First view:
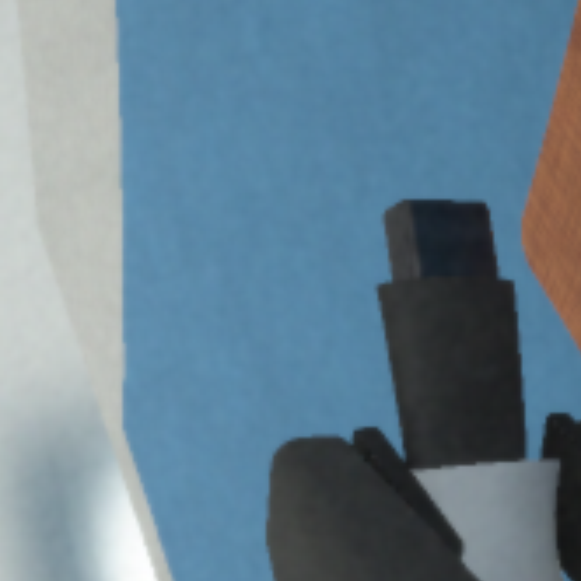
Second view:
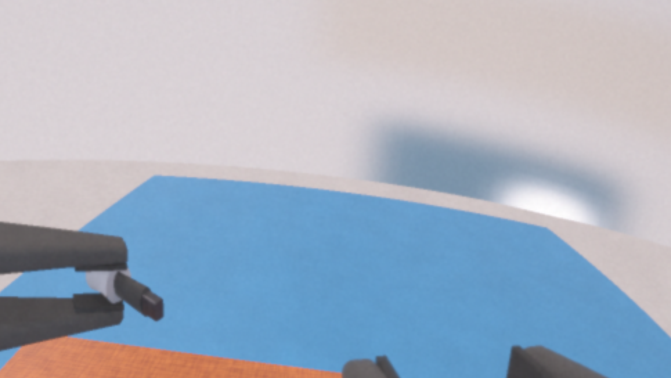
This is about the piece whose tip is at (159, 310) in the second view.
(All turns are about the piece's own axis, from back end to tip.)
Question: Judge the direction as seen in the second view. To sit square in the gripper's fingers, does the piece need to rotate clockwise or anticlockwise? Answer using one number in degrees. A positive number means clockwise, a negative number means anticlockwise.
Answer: 11
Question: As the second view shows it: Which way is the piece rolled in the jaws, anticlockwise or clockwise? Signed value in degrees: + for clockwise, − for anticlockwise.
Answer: -11
